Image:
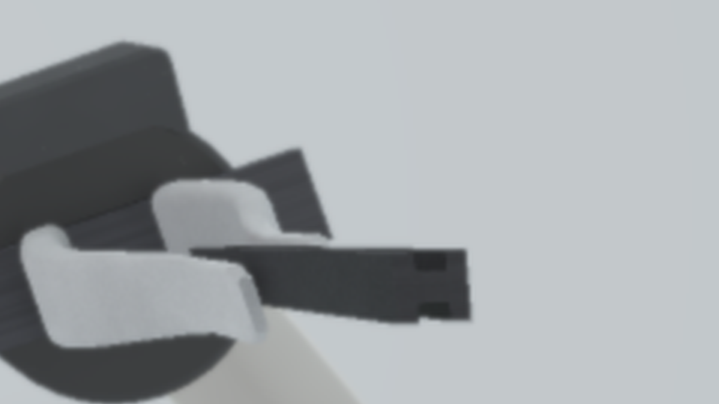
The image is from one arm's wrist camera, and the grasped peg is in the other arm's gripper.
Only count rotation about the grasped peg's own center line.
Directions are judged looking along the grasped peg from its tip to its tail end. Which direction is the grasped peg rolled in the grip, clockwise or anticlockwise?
clockwise

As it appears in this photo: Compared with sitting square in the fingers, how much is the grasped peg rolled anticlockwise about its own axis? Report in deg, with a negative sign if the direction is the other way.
-16

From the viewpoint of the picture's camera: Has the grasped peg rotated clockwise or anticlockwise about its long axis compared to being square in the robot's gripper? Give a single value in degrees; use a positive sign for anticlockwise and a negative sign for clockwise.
-16
